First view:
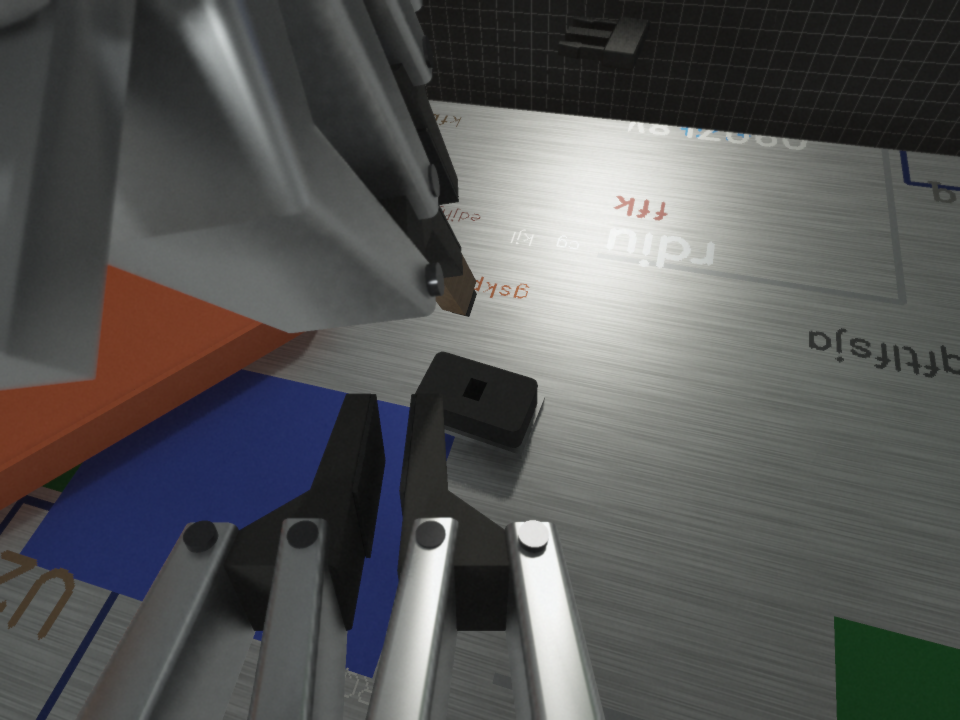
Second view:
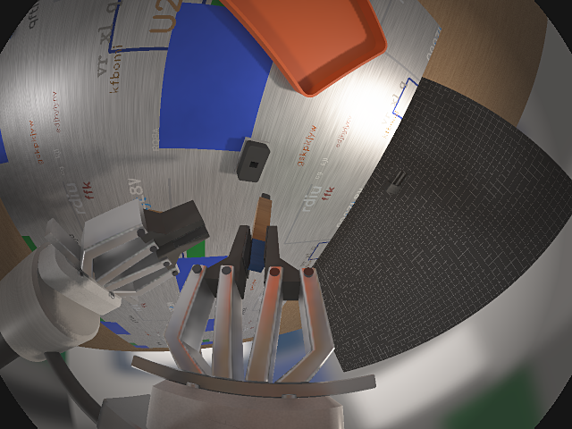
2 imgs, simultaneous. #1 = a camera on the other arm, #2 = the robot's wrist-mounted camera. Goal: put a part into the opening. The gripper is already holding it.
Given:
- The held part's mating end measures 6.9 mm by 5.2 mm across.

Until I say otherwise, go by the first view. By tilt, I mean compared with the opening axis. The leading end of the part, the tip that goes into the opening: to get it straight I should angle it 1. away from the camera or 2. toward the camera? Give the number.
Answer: 2
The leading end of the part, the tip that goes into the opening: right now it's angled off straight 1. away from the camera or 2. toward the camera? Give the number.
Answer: 1
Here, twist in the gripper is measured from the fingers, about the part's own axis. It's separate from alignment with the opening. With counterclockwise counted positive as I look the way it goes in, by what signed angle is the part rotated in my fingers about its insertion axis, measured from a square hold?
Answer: -21°
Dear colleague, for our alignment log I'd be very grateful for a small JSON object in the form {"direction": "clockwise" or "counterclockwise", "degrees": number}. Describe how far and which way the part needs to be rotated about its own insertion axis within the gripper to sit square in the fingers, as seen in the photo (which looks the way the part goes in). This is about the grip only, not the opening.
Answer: {"direction": "counterclockwise", "degrees": 21}
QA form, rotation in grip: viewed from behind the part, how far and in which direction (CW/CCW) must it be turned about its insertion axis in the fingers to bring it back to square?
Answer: 21° CCW
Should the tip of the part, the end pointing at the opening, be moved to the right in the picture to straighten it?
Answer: No
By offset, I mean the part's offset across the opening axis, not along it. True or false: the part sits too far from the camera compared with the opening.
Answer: False
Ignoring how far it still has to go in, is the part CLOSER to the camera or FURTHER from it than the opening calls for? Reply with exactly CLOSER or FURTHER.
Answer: CLOSER
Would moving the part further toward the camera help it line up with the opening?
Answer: No
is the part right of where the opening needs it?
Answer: yes
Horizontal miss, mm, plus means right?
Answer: 1.1 mm
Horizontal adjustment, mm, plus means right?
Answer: -1.1 mm
